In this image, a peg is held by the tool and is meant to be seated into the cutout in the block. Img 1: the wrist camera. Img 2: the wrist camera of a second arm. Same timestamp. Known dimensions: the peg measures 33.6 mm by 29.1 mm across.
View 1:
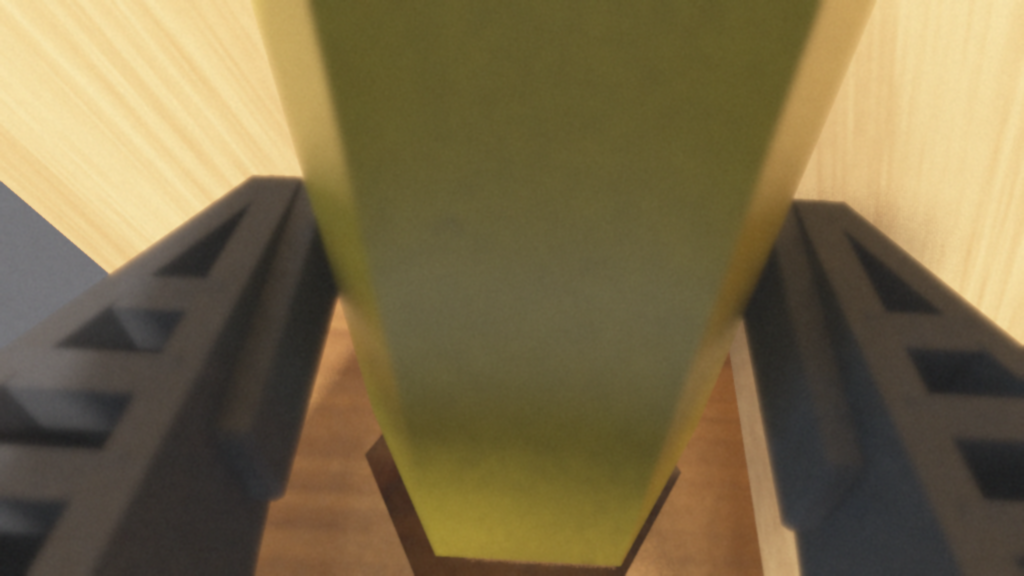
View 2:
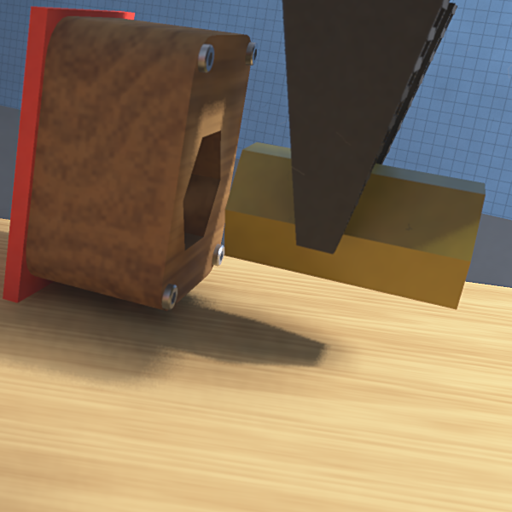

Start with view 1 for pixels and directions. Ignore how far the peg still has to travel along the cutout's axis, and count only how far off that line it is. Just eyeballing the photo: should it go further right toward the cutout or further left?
It should go further left.
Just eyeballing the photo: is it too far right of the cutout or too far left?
It's too far right.
